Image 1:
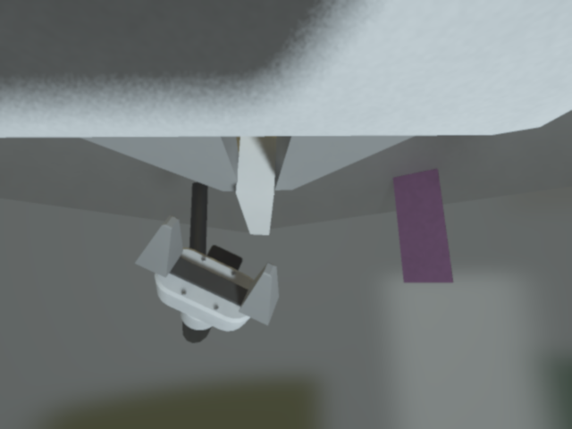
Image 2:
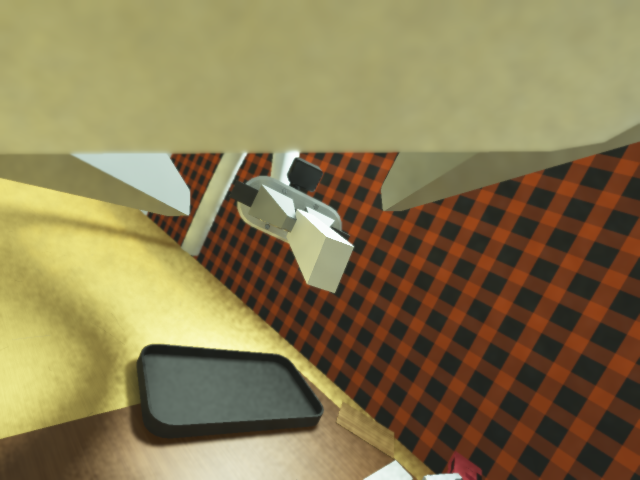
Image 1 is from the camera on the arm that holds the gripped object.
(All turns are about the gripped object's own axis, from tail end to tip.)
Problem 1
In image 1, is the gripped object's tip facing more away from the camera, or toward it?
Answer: Away

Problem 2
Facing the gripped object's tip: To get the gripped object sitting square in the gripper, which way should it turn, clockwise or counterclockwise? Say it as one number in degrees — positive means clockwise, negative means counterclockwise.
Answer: 5

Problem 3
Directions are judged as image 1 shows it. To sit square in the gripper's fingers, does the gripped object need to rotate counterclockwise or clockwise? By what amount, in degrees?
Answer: 5 degrees counterclockwise
